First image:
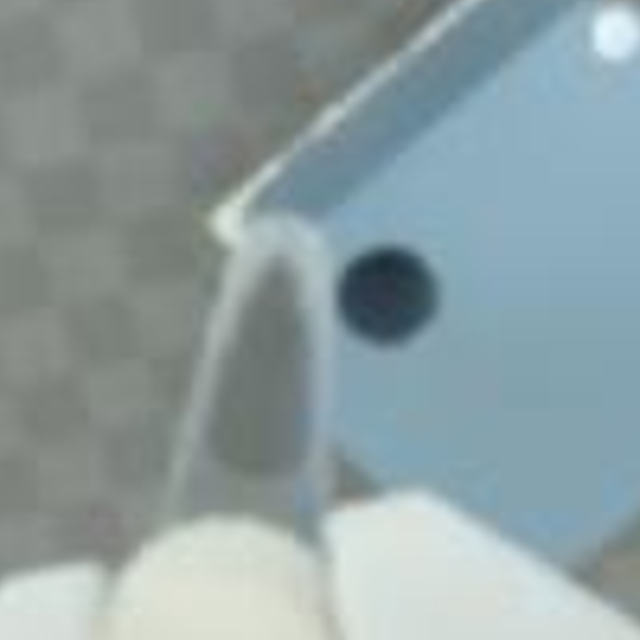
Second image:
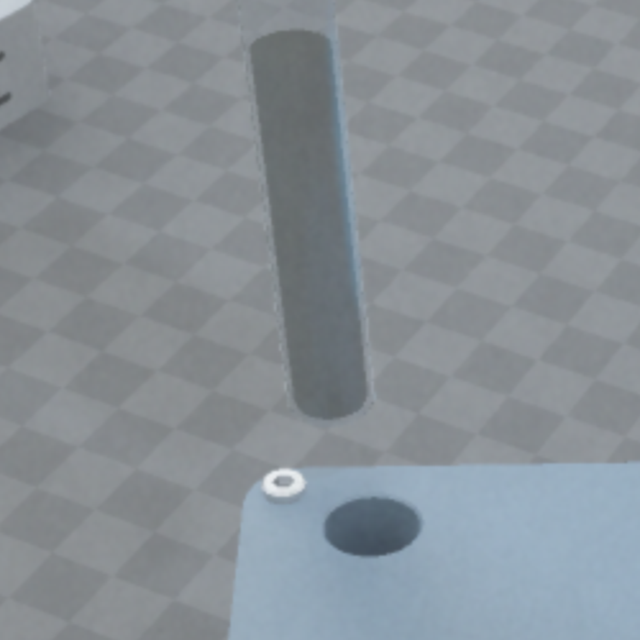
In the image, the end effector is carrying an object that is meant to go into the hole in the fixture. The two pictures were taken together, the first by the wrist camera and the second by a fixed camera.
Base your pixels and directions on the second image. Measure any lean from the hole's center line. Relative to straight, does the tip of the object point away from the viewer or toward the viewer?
toward
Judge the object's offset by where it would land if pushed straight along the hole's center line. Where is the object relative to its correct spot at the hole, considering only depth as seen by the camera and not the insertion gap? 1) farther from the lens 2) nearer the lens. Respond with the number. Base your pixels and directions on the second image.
1
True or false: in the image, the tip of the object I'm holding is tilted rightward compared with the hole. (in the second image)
True
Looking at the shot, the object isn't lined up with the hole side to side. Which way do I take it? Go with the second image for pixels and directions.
Right
